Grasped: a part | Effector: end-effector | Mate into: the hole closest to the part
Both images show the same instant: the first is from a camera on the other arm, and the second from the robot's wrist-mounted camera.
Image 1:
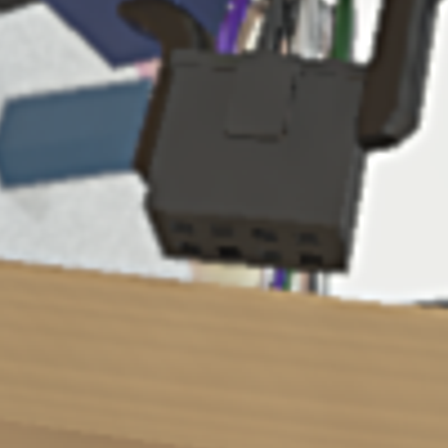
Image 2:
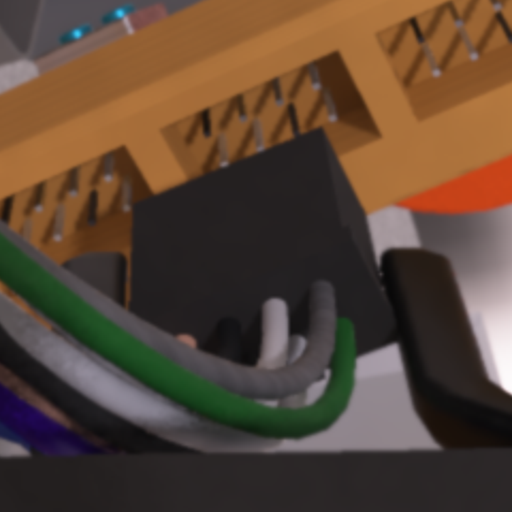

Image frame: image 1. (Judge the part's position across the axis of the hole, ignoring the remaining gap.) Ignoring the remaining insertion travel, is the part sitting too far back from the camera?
Yes.
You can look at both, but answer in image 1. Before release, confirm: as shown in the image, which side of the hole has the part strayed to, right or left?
Left
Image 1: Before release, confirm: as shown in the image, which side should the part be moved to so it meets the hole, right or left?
Right
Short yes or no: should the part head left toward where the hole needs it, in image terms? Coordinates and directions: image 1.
No
